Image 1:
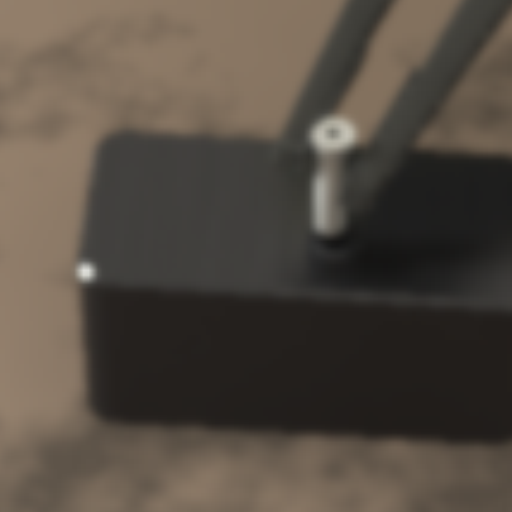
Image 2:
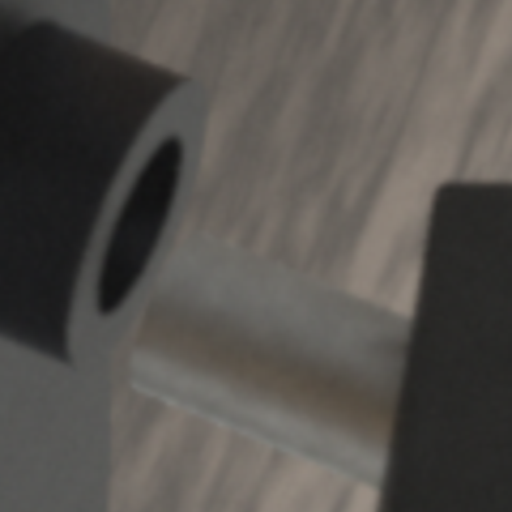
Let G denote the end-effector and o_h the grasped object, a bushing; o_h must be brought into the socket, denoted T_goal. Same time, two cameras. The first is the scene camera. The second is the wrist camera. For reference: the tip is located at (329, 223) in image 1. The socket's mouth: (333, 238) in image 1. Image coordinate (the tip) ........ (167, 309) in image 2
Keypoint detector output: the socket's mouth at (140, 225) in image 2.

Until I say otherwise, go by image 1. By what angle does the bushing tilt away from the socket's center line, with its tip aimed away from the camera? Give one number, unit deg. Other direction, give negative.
0

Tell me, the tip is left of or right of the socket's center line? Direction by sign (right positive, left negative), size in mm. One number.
-1.1

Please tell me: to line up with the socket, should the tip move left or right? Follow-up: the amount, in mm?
right, 1.1 mm

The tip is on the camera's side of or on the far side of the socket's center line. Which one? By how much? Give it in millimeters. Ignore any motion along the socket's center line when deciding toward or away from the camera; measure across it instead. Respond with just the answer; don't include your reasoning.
far side, 2.3 mm
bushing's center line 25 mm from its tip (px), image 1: (333, 140)
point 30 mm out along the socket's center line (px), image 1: (339, 139)
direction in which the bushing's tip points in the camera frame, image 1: [-0.07, 0.61, 0.79]
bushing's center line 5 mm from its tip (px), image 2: (286, 359)
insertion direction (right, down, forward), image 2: [-0.92, -0.38, 0.08]
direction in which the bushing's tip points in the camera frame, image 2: [-0.92, -0.38, 0.08]
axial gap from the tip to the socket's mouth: 2.3 mm
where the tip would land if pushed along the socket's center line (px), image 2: (112, 286)
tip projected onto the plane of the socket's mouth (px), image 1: (329, 231)
